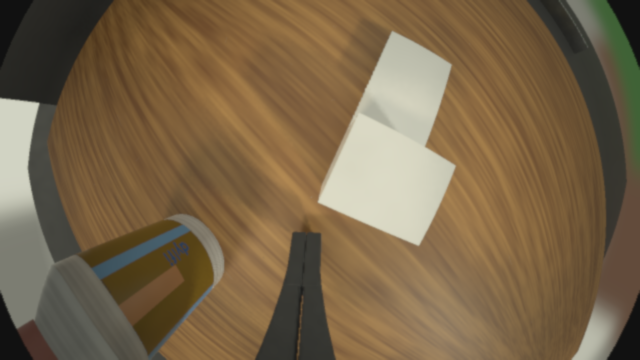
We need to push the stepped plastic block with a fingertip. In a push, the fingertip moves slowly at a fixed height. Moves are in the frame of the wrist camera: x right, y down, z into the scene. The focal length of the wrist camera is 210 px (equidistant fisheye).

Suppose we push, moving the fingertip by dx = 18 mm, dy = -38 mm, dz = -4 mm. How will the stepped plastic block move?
It slides, and turns clockwise by about 5° (seen from above).

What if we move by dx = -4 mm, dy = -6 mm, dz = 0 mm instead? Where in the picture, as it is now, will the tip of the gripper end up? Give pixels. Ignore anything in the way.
[300, 229]

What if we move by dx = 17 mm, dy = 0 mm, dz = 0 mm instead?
[338, 239]

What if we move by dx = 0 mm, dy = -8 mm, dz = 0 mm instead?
[307, 225]

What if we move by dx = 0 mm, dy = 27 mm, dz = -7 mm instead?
[307, 290]

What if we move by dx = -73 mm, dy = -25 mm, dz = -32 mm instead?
[151, 193]

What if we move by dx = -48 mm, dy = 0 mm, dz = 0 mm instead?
[224, 235]

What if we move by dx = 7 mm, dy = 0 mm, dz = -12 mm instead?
[319, 246]
